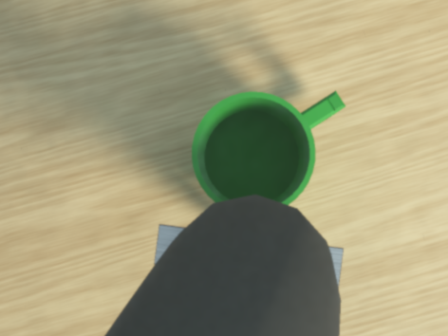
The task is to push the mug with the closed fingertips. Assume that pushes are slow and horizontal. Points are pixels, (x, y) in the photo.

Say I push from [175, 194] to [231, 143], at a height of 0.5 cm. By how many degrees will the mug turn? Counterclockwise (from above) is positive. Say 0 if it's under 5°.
-24
